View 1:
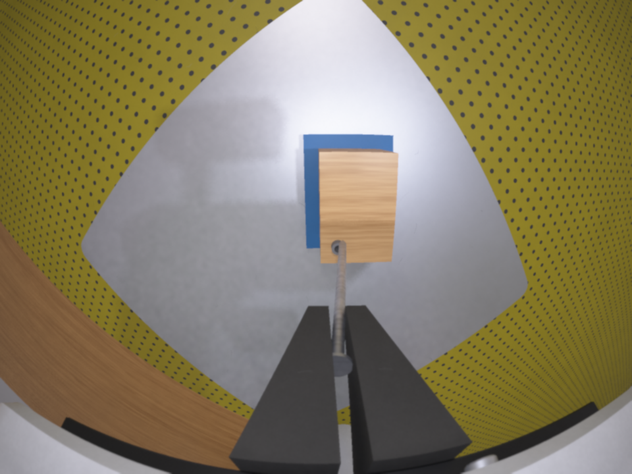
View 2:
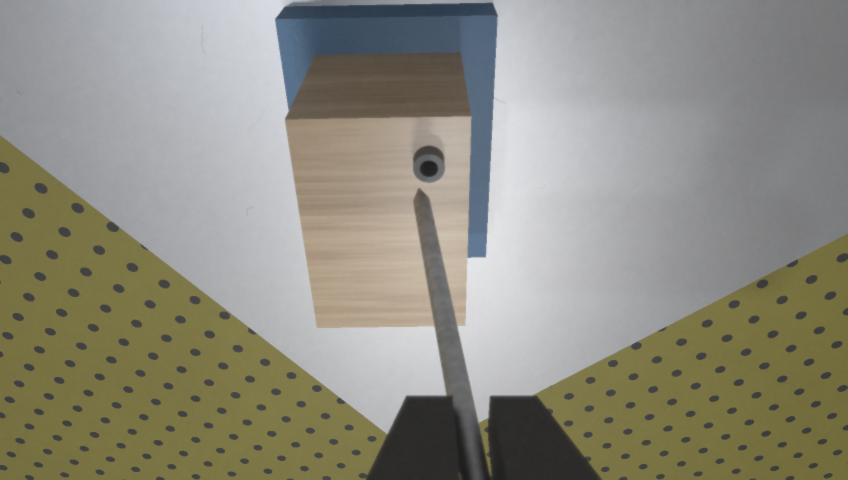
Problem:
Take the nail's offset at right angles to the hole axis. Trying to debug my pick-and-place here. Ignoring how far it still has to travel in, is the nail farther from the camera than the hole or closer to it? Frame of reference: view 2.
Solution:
Farther
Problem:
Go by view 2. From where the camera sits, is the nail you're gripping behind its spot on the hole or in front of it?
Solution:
Behind
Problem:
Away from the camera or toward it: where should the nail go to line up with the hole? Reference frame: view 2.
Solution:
Toward it
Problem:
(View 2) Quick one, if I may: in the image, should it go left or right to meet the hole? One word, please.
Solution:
right
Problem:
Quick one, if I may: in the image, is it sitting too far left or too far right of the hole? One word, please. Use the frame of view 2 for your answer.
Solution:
left
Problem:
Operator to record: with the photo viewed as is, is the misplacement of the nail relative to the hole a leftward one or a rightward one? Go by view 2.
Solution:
Leftward
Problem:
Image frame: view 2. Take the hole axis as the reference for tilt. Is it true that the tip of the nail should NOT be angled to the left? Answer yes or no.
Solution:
yes
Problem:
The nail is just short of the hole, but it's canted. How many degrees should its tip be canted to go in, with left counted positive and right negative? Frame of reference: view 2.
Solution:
-6°
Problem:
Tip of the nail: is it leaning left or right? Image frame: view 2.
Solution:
Left.
